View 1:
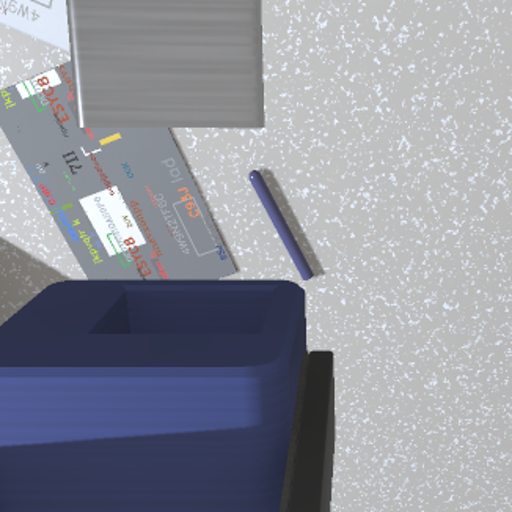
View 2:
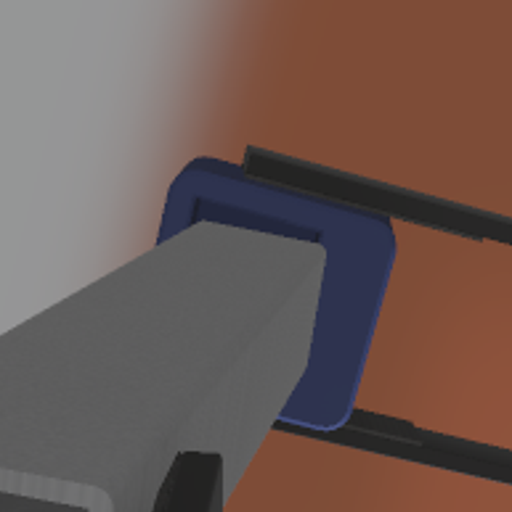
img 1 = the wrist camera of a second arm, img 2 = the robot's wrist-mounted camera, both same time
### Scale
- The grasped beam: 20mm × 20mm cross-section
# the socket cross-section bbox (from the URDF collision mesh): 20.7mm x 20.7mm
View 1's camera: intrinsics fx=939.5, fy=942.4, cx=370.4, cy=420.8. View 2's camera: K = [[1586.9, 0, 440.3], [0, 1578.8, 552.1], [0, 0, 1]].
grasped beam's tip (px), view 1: (178, 127)
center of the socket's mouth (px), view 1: (185, 307)
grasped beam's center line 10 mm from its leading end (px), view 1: (173, 36)
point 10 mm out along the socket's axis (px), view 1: (179, 230)
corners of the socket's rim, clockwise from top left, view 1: (125, 286), (273, 286), (256, 332), (83, 332)
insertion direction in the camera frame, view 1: [0.00, 0.92, 0.40]
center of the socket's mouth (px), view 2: (242, 277)
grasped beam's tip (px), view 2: (251, 298)
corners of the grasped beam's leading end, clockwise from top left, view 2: (195, 219), (327, 245), (305, 374), (176, 349)
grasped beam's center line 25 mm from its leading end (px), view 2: (224, 324)
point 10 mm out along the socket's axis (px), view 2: (239, 287)
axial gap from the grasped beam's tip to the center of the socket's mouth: 22.6 mm
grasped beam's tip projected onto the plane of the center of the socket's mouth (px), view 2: (257, 273)
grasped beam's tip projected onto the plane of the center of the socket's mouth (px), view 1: (192, 312)
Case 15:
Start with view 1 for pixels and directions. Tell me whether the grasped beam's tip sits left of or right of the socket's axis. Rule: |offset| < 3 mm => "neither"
neither
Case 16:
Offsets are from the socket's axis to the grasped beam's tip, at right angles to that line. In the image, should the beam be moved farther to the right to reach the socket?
No
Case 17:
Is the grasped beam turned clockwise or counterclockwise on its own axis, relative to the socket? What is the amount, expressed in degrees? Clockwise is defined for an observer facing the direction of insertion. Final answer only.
5.1° counterclockwise
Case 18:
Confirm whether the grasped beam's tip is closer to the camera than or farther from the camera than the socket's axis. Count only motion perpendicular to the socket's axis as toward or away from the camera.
closer
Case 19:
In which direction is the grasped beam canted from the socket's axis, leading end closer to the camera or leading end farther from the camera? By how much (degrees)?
5.7° closer
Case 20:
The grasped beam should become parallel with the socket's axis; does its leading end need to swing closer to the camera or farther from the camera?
farther
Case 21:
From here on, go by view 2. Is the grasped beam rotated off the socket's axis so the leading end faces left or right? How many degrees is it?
5.6° right
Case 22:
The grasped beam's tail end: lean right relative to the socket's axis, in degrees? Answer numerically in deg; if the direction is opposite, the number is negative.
-5.6
